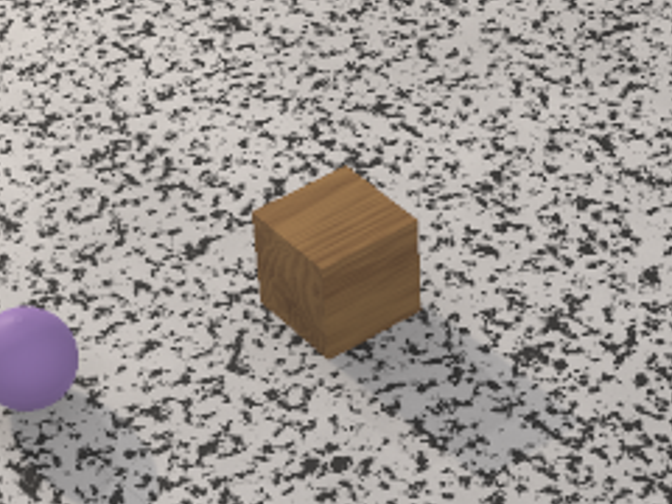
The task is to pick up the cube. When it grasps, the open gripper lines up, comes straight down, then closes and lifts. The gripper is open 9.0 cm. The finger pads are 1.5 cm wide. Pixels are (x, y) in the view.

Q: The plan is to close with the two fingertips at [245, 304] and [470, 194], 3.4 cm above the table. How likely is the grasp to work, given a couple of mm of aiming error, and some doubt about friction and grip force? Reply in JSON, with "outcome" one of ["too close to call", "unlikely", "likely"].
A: {"outcome": "likely"}
